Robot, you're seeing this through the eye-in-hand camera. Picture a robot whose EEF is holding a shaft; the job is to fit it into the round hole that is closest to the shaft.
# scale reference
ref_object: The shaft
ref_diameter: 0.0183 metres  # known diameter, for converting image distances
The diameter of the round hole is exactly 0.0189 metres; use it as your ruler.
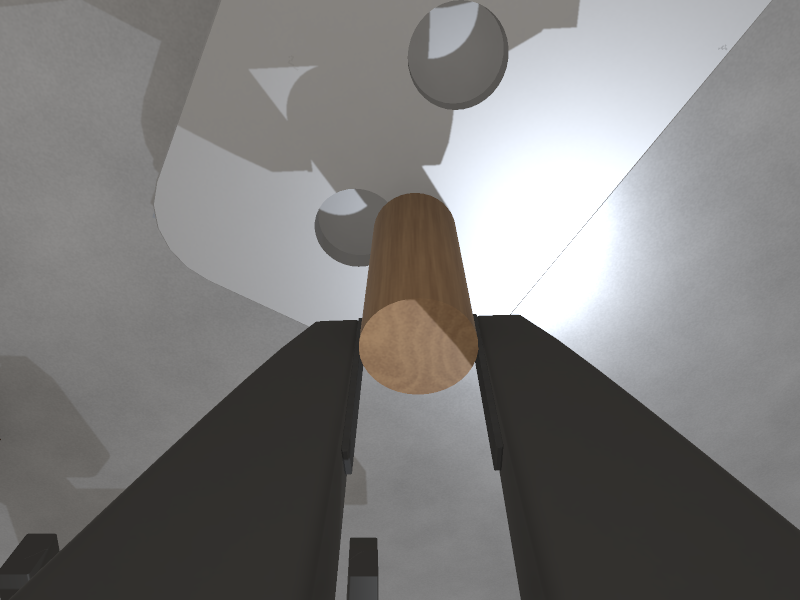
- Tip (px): (414, 232)
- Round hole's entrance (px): (357, 229)
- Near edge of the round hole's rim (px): (358, 188)
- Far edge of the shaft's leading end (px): (410, 268)
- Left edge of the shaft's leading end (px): (373, 228)
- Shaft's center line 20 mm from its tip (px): (416, 275)
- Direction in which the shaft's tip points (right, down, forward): [0.01, -0.52, 0.85]
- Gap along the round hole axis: 0.2 mm
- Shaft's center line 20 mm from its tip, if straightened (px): (416, 276)
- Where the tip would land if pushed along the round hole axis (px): (414, 231)
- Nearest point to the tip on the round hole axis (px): (356, 229)
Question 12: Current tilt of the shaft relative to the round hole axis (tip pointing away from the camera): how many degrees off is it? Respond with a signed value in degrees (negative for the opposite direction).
0
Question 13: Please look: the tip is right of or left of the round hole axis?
Right
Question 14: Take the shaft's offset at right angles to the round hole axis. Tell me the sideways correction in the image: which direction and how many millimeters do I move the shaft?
Left, 12.8 mm
